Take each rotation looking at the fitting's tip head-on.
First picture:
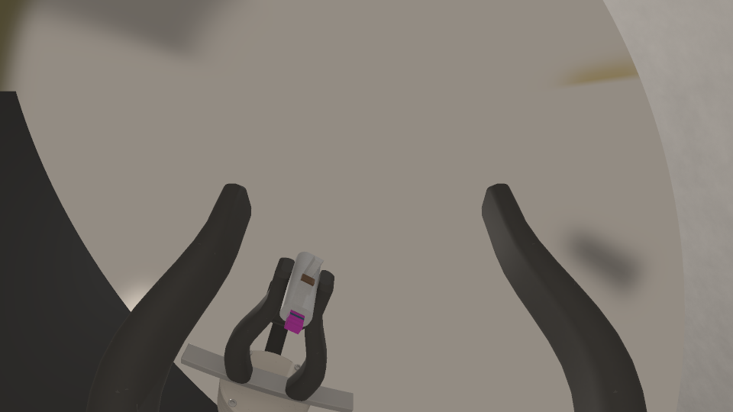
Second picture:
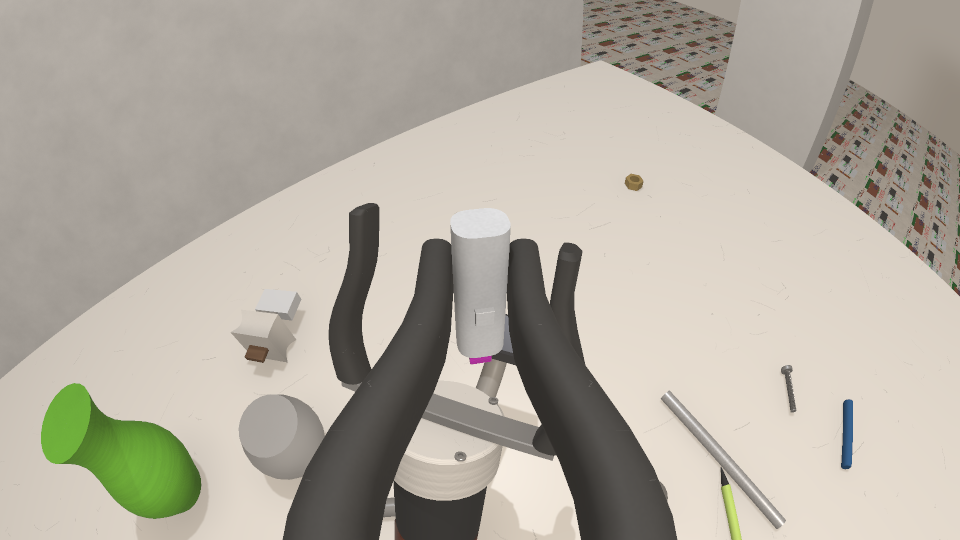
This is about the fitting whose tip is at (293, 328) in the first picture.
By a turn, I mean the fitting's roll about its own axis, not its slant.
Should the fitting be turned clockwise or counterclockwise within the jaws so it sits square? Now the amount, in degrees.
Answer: Counterclockwise, 11 deg
